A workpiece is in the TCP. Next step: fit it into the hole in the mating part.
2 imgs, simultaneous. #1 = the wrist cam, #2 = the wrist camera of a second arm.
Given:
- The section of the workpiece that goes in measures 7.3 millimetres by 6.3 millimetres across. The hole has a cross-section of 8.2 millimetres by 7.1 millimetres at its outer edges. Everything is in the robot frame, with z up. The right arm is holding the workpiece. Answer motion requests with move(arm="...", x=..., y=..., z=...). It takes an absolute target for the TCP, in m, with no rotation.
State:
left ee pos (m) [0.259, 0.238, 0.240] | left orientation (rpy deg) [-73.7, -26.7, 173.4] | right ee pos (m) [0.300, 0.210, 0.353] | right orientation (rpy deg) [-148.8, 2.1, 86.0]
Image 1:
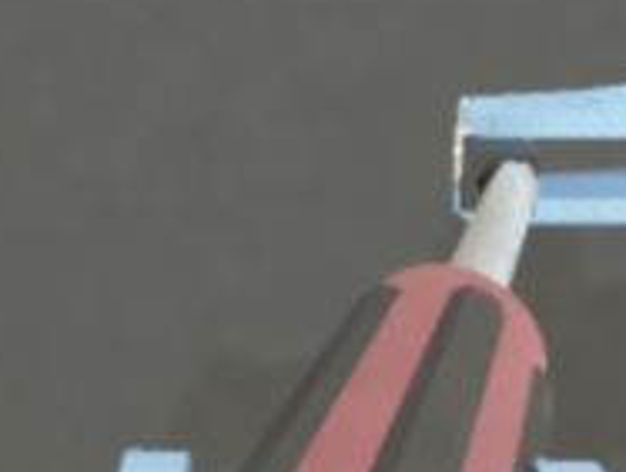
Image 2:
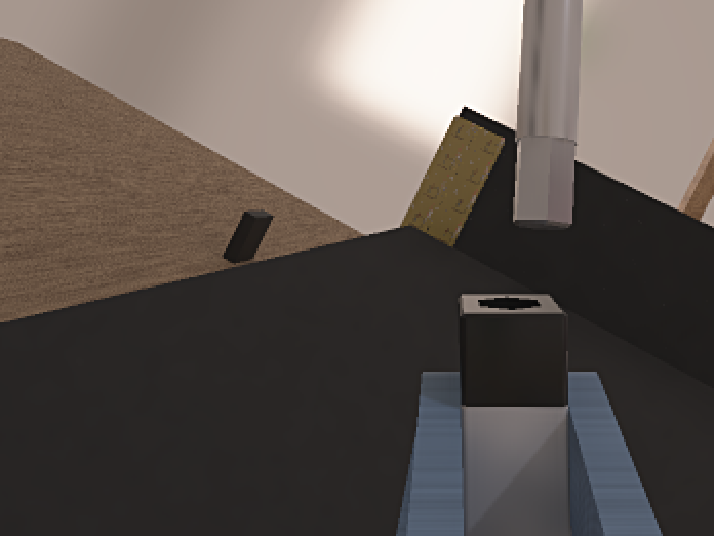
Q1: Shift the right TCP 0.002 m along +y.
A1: move(arm="right", x=0.300, y=0.212, z=0.353)

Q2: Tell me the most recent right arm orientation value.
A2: [-148.8, 2.1, 86.0]
